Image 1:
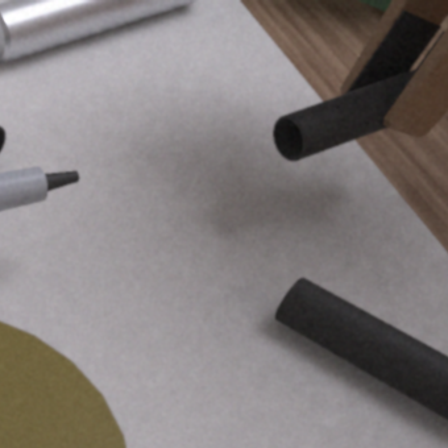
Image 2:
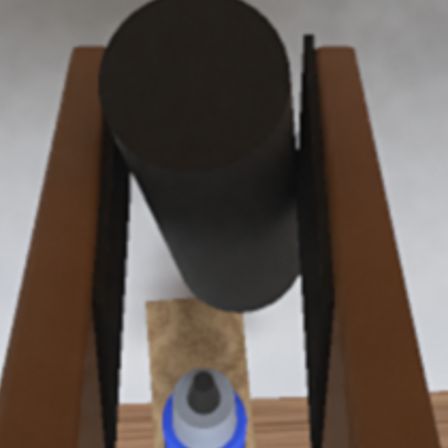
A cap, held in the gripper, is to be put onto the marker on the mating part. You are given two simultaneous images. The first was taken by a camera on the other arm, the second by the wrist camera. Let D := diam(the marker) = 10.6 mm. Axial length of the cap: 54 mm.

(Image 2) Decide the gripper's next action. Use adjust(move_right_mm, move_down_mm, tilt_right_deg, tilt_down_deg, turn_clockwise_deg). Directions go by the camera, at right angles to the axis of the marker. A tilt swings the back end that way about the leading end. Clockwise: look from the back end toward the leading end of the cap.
adjust(-4.3, -1.1, 5, -5, 0)

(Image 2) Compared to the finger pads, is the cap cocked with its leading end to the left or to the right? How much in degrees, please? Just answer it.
right, 5 degrees

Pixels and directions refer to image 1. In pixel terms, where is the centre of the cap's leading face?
(288, 138)

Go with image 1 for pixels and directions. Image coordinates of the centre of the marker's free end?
(76, 176)

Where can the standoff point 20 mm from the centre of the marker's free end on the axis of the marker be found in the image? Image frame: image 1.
(141, 163)

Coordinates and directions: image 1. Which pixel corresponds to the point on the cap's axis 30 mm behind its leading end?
(372, 108)

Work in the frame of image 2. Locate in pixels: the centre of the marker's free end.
(203, 381)

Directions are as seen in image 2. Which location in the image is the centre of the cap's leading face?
(240, 249)

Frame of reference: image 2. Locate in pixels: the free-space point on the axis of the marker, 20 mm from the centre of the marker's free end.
(202, 347)

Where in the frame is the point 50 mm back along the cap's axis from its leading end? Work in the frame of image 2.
(198, 95)

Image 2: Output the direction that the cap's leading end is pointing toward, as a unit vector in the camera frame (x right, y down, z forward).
[0.08, 0.31, 0.95]

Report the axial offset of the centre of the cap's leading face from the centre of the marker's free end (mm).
65 mm

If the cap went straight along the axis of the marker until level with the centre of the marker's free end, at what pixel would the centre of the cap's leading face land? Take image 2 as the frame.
(232, 388)

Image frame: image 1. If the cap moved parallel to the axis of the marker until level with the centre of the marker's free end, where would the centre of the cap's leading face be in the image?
(84, 181)

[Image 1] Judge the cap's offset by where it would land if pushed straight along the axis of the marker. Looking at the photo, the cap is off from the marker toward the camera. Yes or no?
Yes

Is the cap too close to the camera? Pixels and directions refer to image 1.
Yes.
